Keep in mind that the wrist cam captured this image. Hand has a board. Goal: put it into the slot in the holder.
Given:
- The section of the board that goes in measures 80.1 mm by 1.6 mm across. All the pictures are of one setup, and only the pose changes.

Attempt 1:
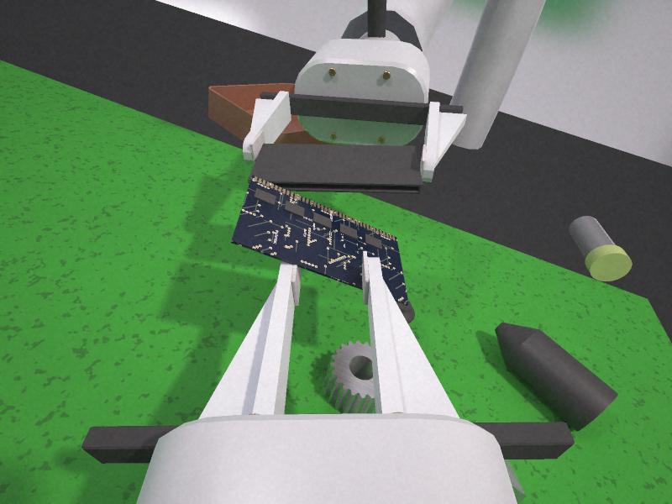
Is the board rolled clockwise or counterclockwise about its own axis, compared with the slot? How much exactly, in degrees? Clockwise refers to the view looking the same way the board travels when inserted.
28.8 degrees clockwise
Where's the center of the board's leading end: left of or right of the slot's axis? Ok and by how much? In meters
0.0015 m left

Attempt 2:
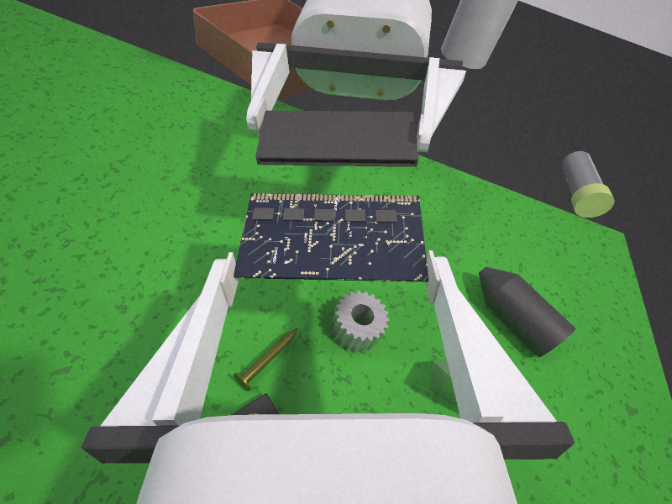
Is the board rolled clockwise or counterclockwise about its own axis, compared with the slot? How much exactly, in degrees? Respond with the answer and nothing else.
0.0 degrees
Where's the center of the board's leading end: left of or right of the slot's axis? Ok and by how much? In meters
0.0003 m left

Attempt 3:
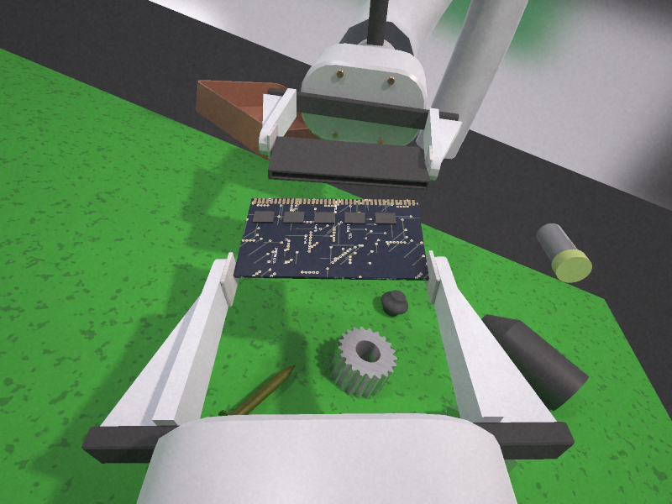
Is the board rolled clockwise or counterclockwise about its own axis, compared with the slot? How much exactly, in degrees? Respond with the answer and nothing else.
5.1 degrees counterclockwise
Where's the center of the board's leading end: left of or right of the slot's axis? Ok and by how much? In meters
0.0080 m left
